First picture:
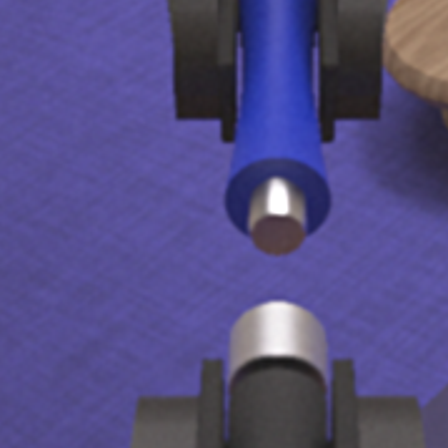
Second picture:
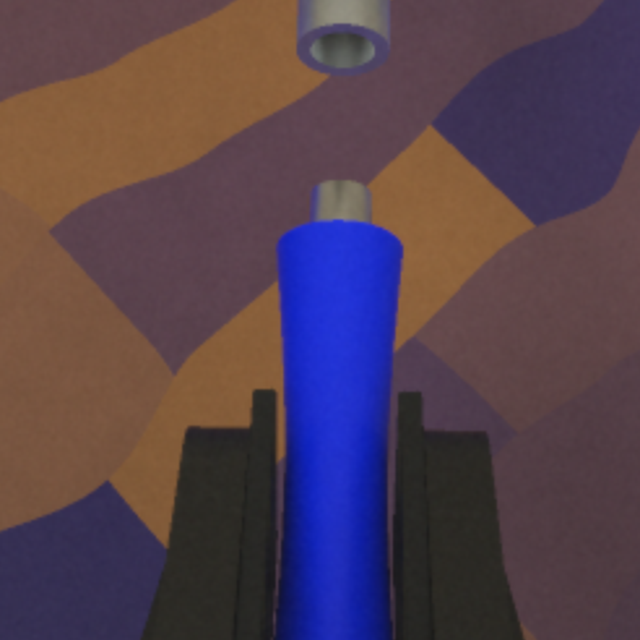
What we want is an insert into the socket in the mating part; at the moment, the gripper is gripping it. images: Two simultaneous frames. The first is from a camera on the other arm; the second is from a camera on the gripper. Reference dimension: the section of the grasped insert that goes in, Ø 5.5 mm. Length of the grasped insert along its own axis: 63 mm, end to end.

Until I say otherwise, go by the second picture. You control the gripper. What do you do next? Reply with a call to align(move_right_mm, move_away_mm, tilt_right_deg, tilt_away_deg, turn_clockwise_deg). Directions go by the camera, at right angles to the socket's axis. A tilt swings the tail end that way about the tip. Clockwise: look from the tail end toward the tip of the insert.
align(0.0, 0.0, 0, 0, 0)

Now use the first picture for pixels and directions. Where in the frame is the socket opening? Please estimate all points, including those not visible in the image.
[277, 340]

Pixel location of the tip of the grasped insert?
[277, 234]

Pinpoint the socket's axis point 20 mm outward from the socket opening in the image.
[277, 201]

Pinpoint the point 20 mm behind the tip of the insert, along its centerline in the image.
[277, 116]

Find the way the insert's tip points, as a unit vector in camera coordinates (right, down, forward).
[0.00, 0.49, -0.87]

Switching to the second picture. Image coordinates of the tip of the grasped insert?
[340, 194]

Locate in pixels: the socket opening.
[342, 50]

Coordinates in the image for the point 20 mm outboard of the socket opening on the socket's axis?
[339, 249]

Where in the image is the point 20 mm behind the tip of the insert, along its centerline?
[337, 418]

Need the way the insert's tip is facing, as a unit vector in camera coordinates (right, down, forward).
[0.01, -0.82, 0.57]

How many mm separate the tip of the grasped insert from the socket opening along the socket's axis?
15 mm

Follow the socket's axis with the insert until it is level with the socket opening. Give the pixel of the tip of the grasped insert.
[342, 50]

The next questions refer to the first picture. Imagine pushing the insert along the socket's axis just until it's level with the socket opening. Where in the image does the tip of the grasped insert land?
[277, 340]

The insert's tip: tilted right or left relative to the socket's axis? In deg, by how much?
0.0°
